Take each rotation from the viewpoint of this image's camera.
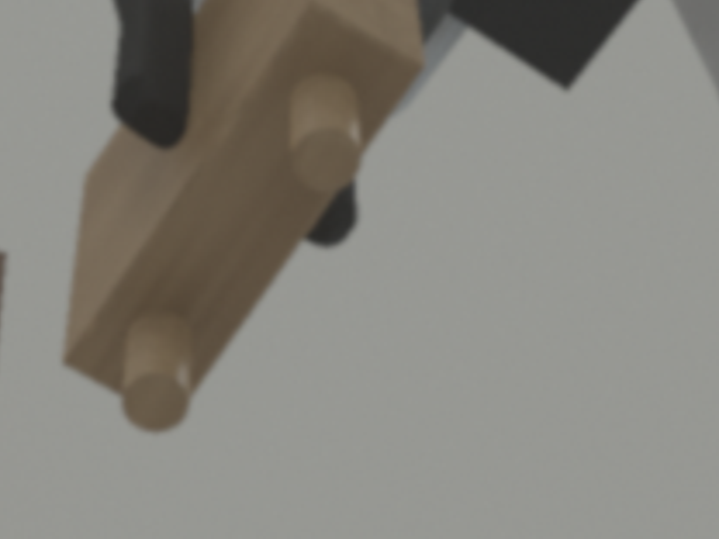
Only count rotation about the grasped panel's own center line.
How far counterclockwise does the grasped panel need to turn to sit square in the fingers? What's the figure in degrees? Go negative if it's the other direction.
-2
